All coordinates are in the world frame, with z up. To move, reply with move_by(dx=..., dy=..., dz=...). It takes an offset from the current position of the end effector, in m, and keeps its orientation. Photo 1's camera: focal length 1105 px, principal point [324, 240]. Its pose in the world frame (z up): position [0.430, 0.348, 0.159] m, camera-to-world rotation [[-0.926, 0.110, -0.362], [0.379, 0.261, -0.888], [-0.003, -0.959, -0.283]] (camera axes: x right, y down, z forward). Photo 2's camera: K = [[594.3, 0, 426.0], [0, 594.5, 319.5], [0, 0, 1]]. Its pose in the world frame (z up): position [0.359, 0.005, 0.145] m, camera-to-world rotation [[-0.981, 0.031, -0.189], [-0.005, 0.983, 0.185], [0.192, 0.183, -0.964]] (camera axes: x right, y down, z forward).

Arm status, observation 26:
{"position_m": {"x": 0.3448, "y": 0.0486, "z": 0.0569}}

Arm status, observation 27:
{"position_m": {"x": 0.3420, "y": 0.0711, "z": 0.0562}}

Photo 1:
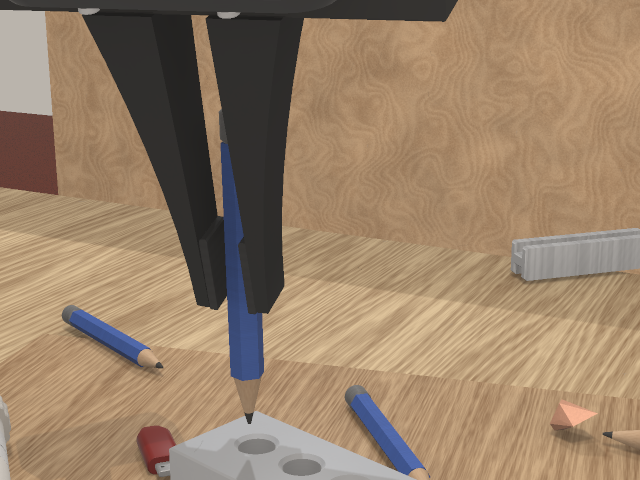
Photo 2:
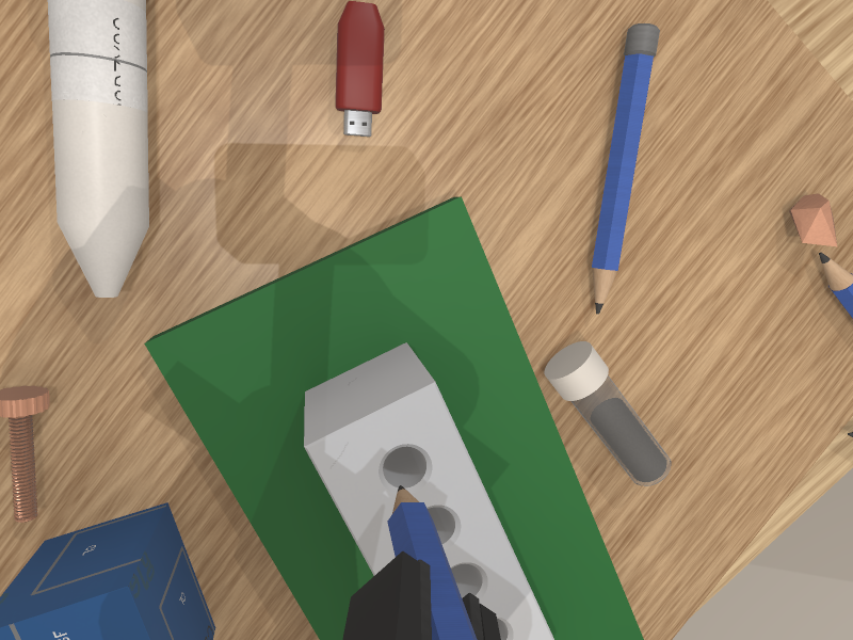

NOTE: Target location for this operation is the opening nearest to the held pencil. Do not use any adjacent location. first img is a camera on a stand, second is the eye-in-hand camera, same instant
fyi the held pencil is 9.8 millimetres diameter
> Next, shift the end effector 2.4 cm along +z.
move_by(dx=0.0000, dy=0.0000, dz=0.0240)
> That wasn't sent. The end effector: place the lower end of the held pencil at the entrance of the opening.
move_by(dx=-0.0024, dy=-0.0009, dz=-0.0073)
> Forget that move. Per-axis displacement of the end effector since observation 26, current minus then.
{"x": -0.0028, "y": 0.0225, "z": -0.0007}
